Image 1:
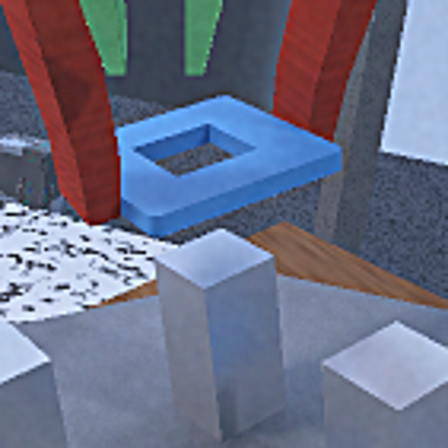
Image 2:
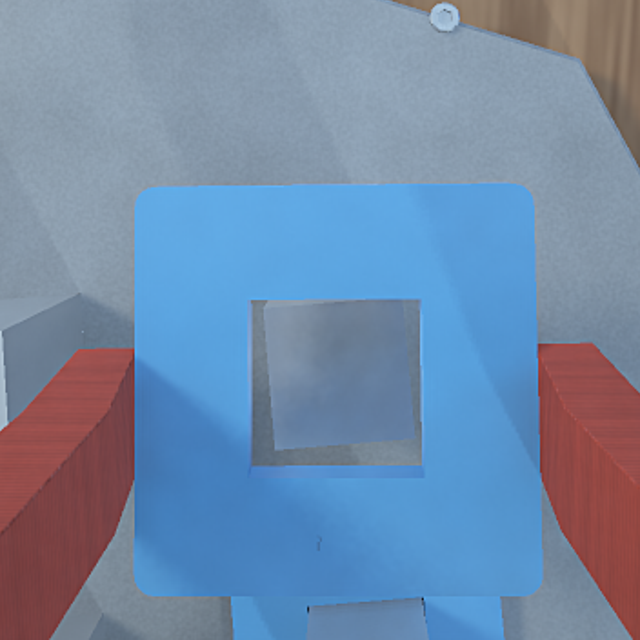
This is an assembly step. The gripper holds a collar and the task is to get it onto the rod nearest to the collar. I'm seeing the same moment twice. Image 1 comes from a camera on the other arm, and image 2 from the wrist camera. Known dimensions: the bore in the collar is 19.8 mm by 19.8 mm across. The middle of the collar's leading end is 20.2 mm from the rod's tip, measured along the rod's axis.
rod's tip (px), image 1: [213, 256]
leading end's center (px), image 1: [195, 168]
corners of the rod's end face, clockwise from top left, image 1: [153, 257], [221, 227], [274, 256], [203, 288]
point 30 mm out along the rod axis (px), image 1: [199, 130]
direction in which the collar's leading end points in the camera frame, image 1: [0.11, 0.89, 0.44]
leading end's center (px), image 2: [336, 379]
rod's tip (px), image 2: [338, 373]
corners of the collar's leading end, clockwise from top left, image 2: [143, 186], [526, 182], [535, 579], [142, 579]
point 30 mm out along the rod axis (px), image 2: [335, 431]
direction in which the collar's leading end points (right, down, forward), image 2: [0.03, 0.07, 1.00]
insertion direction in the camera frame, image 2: [0.03, 0.07, 1.00]
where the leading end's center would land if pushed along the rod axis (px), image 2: [338, 347]
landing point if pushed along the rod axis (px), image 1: [205, 251]

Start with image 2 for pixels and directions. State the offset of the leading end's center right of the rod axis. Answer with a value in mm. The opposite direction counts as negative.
0

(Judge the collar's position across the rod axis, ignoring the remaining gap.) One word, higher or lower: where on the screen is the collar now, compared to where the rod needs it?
higher

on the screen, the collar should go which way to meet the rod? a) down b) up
a

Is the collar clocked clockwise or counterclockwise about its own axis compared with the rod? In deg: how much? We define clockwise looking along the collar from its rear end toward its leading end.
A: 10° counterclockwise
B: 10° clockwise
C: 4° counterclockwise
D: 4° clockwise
D

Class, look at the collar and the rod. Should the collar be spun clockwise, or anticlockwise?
anticlockwise
